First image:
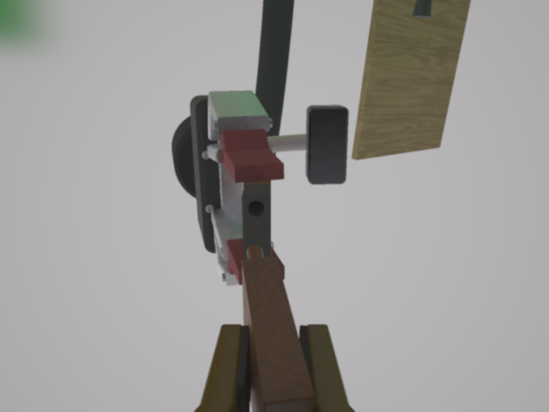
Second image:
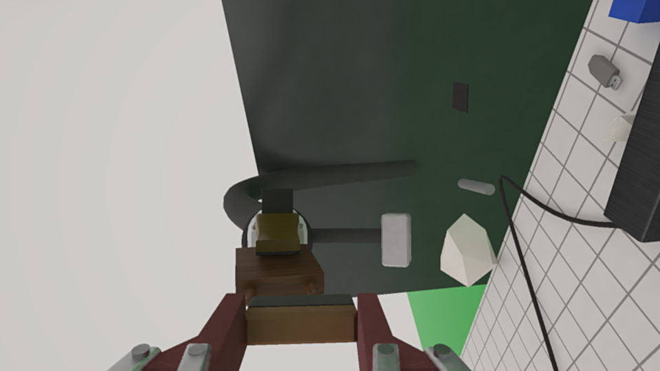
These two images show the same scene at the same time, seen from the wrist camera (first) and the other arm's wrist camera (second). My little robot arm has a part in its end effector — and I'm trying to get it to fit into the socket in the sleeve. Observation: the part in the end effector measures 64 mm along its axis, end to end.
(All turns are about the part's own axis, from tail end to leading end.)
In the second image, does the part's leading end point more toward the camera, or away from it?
Toward
